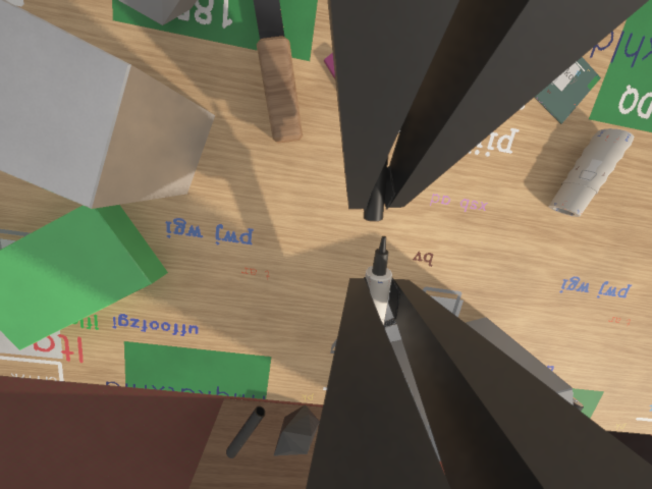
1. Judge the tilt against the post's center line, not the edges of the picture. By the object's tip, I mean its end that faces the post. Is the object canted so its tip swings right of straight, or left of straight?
Right
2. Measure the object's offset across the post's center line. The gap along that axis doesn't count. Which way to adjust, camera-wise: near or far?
Near.
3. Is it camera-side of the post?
No.
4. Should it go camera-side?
Yes.
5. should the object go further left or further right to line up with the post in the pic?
further right
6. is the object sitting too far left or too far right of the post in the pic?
too far left
